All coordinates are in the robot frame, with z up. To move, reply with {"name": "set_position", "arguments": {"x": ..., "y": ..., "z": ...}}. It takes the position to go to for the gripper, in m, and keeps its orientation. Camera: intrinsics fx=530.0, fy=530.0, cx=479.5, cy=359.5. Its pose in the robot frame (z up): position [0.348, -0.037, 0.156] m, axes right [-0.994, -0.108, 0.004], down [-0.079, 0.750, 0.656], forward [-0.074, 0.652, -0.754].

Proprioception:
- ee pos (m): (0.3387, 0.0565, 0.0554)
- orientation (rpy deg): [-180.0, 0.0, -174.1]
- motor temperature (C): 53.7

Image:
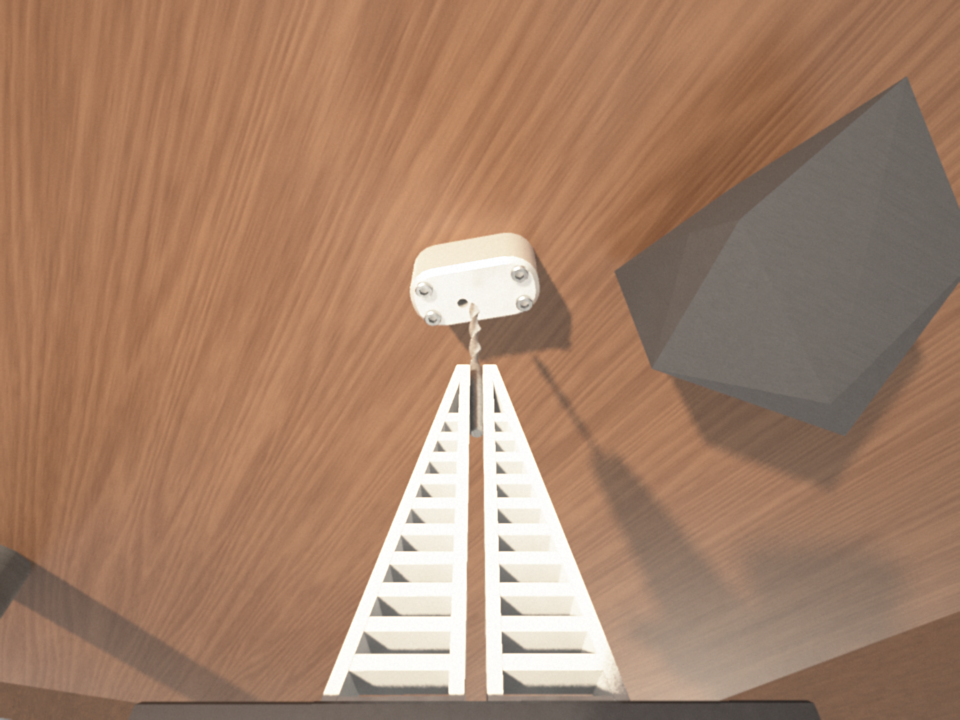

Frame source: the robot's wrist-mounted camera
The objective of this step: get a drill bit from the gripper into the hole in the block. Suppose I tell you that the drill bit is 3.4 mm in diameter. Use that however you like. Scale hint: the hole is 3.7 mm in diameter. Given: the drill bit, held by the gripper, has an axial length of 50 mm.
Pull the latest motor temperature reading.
53.7 C
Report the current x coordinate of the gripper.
0.3387 m
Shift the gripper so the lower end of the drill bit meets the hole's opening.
{"name": "set_position", "arguments": {"x": 0.3421, "y": 0.0607, "z": 0.0482}}
